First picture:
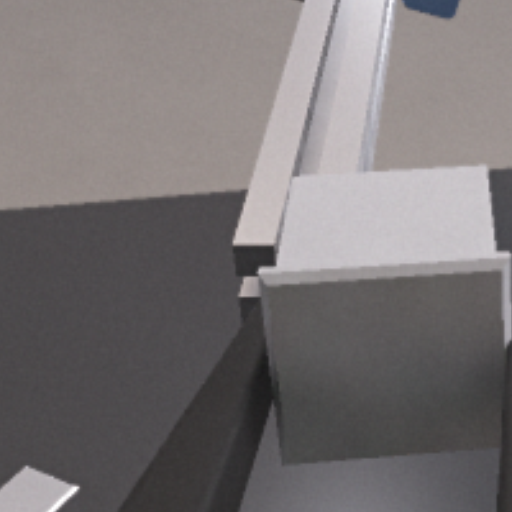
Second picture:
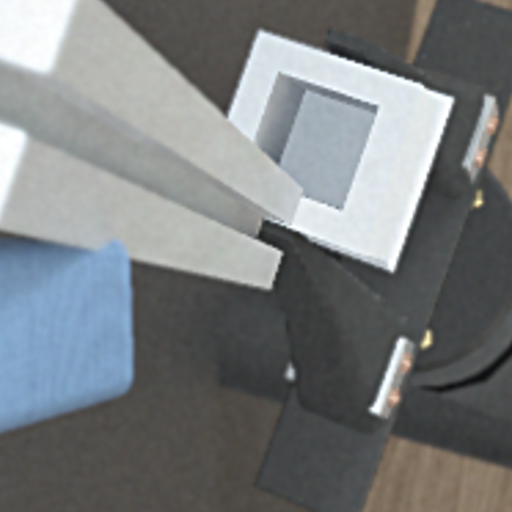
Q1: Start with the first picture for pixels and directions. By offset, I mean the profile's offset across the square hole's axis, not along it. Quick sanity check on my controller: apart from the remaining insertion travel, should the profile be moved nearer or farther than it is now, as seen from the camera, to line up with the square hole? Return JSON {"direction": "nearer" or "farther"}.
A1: {"direction": "nearer"}

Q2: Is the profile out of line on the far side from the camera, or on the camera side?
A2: On the far side from the camera, 7.8 mm.

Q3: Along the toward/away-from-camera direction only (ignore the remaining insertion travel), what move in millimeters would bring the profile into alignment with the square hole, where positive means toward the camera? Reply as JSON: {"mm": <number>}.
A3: {"mm": 7.8}

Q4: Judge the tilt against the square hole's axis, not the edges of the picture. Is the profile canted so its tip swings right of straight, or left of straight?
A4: Left

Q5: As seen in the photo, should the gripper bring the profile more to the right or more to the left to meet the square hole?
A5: It should bring it more to the right.

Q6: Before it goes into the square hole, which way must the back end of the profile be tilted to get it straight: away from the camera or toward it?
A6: The back end must be tilted 6° away from the camera.

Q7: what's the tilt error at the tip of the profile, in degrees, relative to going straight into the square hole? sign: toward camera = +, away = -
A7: -6°

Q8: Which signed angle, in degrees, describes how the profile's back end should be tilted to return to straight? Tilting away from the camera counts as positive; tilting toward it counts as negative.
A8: +6°
